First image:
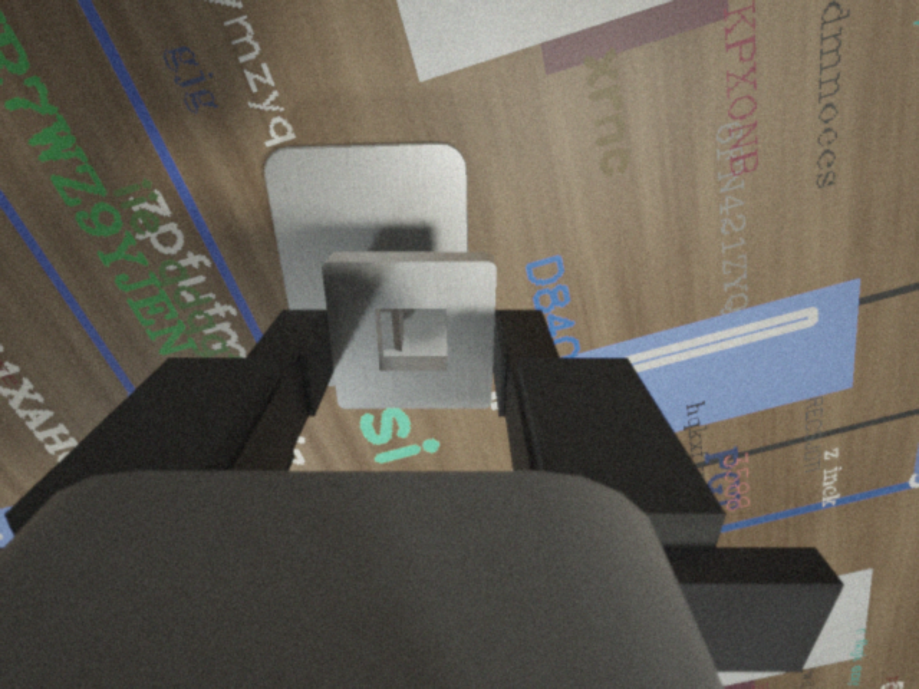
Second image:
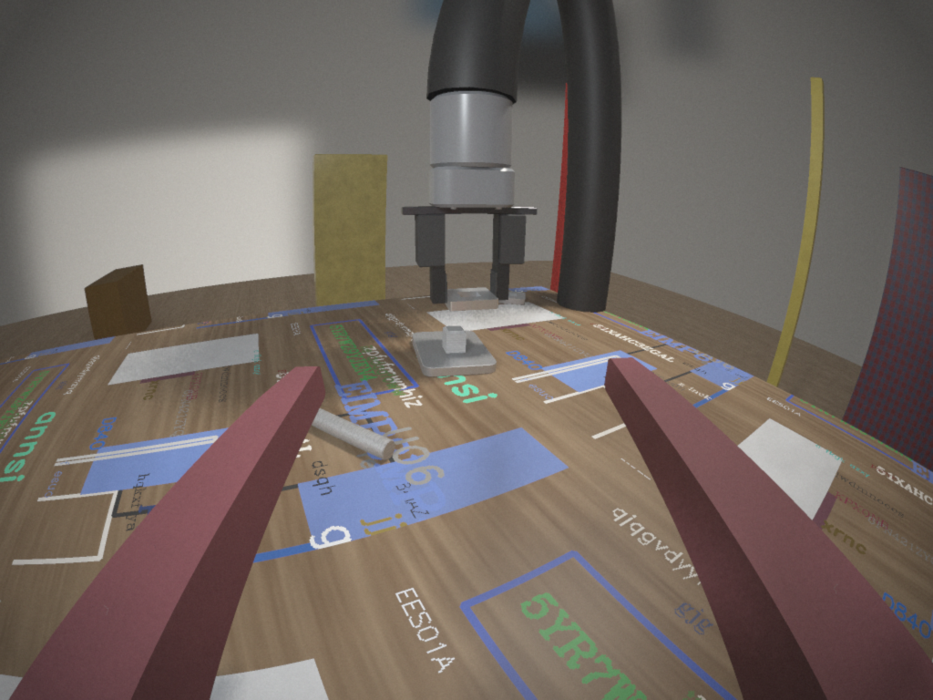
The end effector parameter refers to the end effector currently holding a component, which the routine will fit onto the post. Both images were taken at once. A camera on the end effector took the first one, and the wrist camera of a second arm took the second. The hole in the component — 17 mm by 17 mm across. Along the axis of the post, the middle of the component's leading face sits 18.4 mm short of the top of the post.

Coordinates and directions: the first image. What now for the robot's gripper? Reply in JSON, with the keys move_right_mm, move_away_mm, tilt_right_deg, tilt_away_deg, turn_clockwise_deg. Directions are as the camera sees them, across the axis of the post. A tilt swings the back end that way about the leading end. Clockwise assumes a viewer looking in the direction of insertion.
{"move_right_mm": -11.3, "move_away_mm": 12.5, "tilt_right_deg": 2, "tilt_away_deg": -1, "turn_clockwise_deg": -1}
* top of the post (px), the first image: x=371, y=331
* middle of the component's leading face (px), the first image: x=414, y=326
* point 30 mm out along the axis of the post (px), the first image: x=359, y=384
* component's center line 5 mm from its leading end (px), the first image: x=412, y=335
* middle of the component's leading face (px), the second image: x=468, y=303
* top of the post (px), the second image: x=454, y=328
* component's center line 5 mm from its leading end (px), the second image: x=468, y=297
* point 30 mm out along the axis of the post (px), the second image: x=456, y=292
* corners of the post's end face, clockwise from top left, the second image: x=445, y=326, x=460, y=325, x=463, y=330, x=448, y=331
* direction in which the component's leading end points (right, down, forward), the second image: [-0.01, 0.92, 0.39]
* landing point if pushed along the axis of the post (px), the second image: x=467, y=324
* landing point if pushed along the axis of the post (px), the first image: x=416, y=299
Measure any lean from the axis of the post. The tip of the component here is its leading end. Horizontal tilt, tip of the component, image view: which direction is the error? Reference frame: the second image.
Right
